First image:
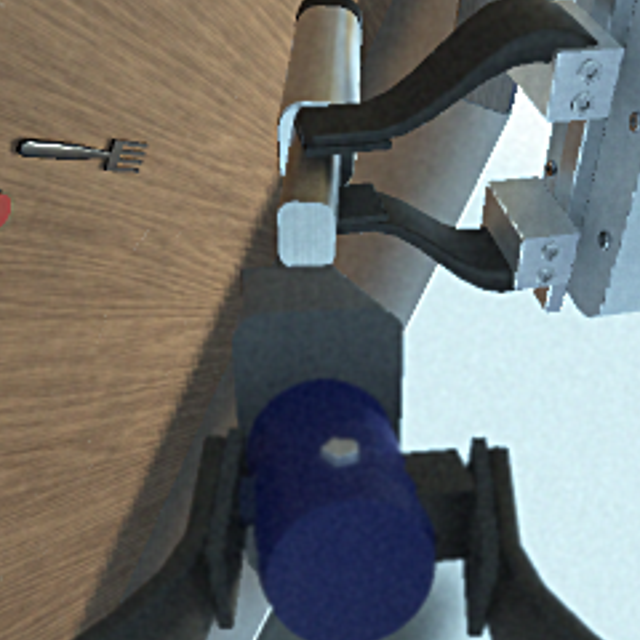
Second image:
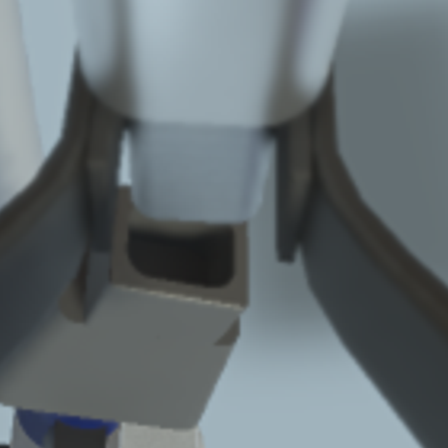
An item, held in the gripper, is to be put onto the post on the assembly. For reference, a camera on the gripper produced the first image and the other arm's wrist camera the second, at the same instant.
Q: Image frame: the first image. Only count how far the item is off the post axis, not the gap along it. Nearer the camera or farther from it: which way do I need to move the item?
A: Farther from it.

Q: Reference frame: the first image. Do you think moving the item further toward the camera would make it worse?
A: Yes

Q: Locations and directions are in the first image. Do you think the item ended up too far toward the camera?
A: Yes

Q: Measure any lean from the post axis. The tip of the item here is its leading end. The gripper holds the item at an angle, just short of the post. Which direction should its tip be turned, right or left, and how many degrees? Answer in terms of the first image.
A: Right, 7.6 degrees

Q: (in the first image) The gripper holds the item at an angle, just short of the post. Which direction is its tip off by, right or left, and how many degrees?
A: Left, 7.6 degrees

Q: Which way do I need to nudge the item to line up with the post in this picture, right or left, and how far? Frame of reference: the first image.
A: Right, 1 mm

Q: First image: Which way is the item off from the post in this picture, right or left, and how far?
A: Left, 1 mm

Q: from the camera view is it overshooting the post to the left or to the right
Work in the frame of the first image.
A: to the left

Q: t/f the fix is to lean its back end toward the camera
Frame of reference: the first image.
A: false

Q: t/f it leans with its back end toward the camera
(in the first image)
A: true
